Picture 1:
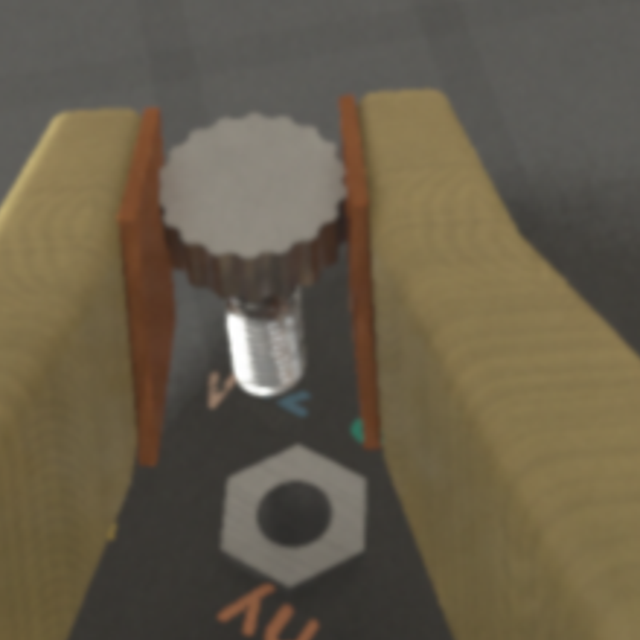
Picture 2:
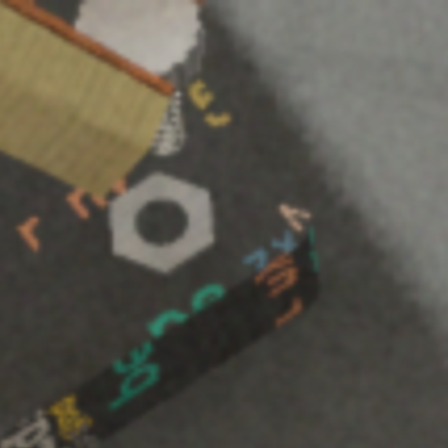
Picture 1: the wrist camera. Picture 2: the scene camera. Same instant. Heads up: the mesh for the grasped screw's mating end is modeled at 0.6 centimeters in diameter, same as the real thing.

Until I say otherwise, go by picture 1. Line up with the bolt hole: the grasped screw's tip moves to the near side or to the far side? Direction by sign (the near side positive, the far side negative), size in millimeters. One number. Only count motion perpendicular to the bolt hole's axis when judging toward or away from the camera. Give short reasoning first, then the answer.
Picture 1: tip at [269, 366], bolt hole at [294, 513]
Picture 2: tip at [162, 135], bolt hole at [161, 222]
Let g be the gap along the axis, d the offset away from picture 1's camera, and s the offset to the right in picture 1
s ≈ -1.0 mm
In picture 1 it looks 11.9 mm out along the axis: 0.54 g + 0.84 d = 11.9
In picture 2 it looks 9.9 mm out along the axis: 0.53 g - 0.41 d - 0.74 s = 9.9
Solving: g = 18.9 mm, d = 2.0 mm
So: +2.0
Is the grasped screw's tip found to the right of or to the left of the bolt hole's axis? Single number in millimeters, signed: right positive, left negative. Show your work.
Tip at [269, 366], bolt hole at [294, 513]
Gap along the axis ≈ 18.8 mm
Pushed straight in, it lands at [281, 493]
Its miss has a component of 11.1 px left
Scale that way ≈ 11.22 px/mm
Offset = 11.1 / 11.22 = 1.0 mm
So: -1.0
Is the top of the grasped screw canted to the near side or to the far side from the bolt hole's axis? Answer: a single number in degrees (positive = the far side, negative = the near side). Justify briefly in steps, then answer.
If it were straight, the grasped screw would be seen about 37° from end-on
It's seen about 37° from end-on
Its top leans 37 - 37 = 0°
So: 0
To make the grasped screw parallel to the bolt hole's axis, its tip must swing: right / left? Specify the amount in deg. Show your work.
Tip at [269, 366]
20 mm back along its center line: [254, 206]
If it were straight, that would be at [254, 206]
The difference has a component of 0.0 px left
At about 13.24 px/mm, that's 0.0 / 13.24 = 0.0 mm
Its top leans asin(0.0 / 20) = 0° that way
So: 0°
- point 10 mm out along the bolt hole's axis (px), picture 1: [288, 448]
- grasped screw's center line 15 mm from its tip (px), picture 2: [146, 63]
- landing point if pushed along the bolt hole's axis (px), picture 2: [180, 219]
